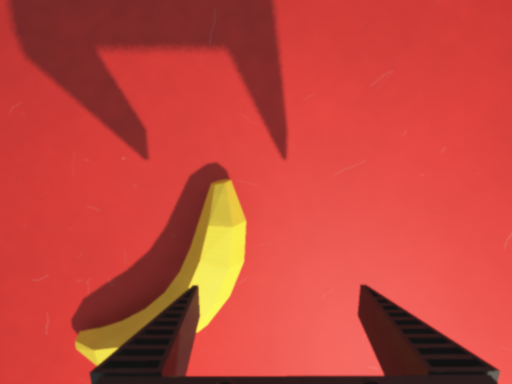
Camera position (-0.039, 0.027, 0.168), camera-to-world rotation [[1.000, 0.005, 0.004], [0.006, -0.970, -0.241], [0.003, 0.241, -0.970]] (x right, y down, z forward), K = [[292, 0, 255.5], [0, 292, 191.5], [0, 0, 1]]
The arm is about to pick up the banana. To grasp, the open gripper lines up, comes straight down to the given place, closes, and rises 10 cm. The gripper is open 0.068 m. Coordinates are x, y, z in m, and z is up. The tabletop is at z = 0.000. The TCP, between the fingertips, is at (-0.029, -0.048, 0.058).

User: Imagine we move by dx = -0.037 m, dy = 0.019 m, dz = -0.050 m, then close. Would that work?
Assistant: Yes.

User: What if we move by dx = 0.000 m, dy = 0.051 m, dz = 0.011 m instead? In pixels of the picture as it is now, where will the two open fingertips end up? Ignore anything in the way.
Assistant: (187, 192) and (383, 191)

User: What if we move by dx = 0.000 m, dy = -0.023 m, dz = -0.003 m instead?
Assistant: (202, 341) and (352, 340)
